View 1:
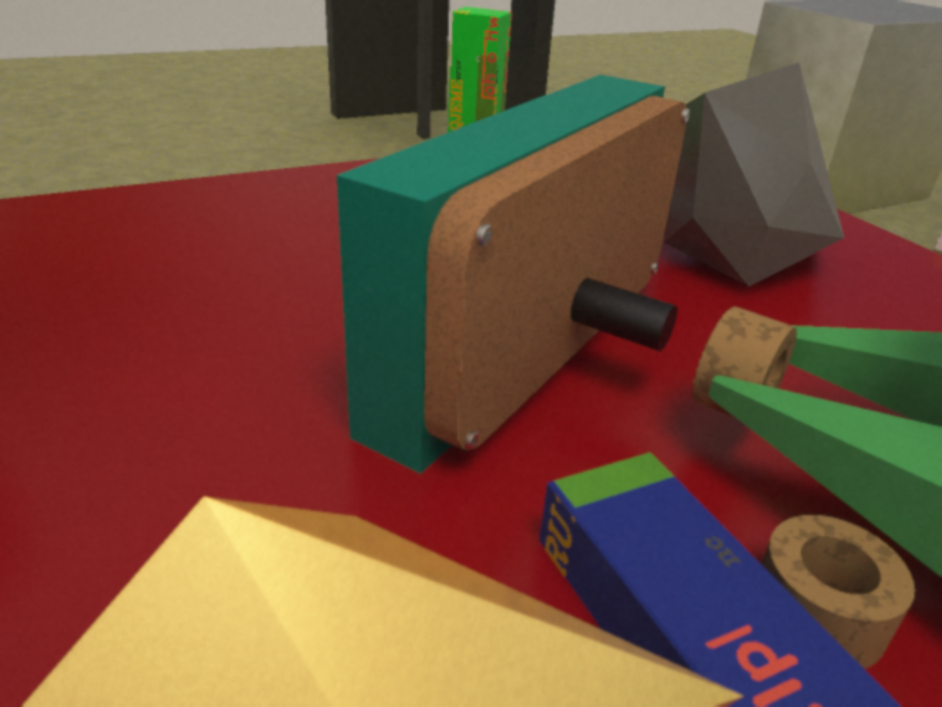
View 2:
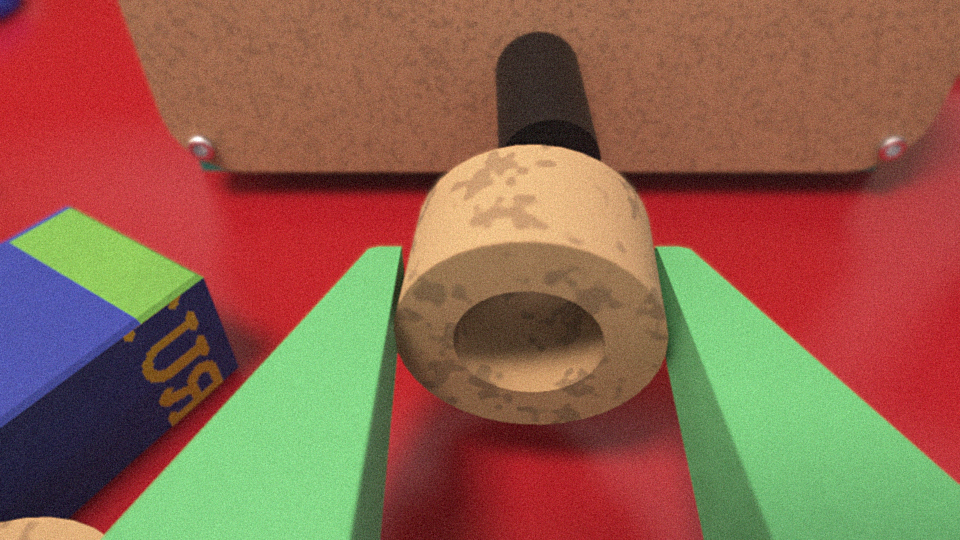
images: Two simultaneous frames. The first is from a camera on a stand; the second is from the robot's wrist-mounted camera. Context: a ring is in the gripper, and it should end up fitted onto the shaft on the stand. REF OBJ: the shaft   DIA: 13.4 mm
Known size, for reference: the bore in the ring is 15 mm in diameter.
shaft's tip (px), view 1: [667, 328]
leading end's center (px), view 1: [715, 354]
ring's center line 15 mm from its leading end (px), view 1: [771, 376]
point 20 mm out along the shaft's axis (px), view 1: [740, 352]
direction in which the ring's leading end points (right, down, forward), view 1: [-0.79, -0.36, 0.50]
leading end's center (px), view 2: [531, 243]
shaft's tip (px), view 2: [549, 164]
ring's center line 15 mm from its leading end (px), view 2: [528, 340]
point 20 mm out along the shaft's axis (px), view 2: [563, 267]
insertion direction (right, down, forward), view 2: [0.00, -0.68, 0.73]
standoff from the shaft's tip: 14.6 mm
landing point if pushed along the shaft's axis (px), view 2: [525, 171]
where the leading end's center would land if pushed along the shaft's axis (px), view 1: [663, 336]

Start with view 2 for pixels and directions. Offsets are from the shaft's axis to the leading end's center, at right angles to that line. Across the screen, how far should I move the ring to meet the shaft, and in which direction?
3.3 mm to the right

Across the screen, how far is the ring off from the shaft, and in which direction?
3.3 mm to the left

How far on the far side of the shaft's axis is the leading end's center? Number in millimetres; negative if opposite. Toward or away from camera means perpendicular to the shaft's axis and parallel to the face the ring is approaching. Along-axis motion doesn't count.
0.6
